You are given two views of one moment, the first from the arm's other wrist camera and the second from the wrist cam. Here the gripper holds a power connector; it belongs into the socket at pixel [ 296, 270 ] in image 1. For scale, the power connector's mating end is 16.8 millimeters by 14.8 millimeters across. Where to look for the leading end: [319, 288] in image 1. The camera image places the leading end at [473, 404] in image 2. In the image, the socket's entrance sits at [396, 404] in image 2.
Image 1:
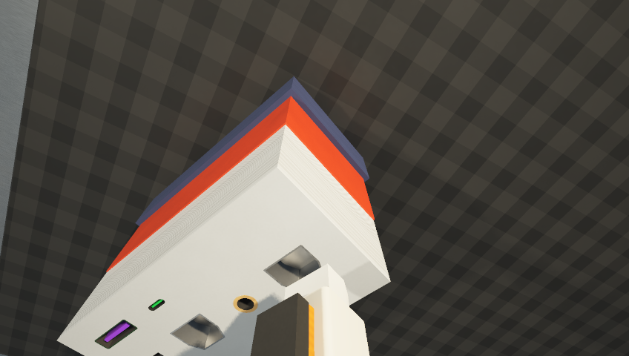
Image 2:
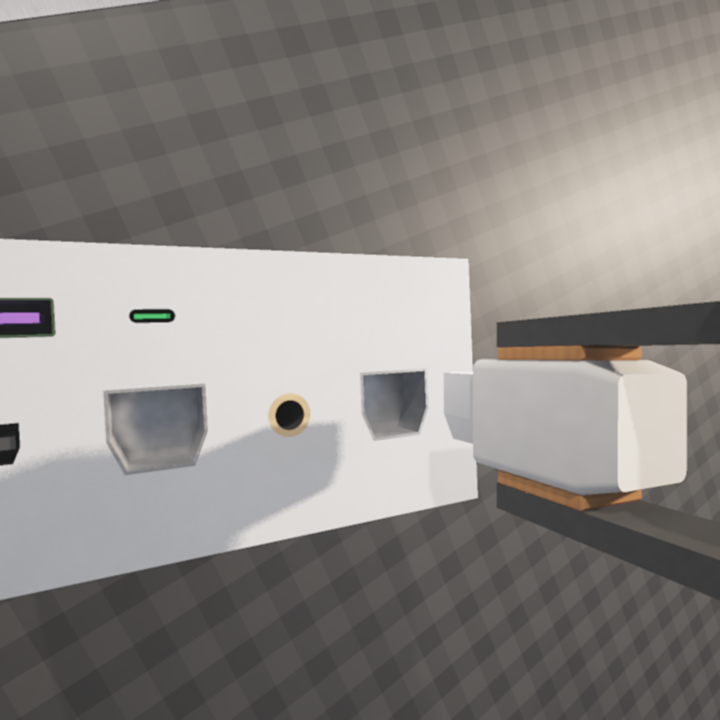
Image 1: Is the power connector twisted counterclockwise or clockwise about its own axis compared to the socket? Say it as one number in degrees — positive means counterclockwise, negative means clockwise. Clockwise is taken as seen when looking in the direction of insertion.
-3

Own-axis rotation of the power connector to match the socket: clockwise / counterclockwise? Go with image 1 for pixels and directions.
Counterclockwise

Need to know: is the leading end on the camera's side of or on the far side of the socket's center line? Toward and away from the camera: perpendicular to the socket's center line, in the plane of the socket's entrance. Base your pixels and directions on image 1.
Camera's side

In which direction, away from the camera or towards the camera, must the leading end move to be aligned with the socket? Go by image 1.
Away

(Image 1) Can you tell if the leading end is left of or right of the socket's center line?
Right

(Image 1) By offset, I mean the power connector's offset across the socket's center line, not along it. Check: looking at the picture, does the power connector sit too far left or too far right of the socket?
Too far right
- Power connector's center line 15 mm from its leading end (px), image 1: [321, 328]
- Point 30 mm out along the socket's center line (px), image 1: [293, 341]
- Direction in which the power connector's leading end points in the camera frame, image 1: [-0.01, -0.48, 0.88]
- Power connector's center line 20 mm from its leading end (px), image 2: [540, 413]
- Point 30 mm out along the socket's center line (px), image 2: [472, 417]
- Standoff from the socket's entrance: 1.63 cm
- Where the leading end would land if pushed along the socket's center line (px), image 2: [433, 398]
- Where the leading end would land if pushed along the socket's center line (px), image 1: [318, 255]

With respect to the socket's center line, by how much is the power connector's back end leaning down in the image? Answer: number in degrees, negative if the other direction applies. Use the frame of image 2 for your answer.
0
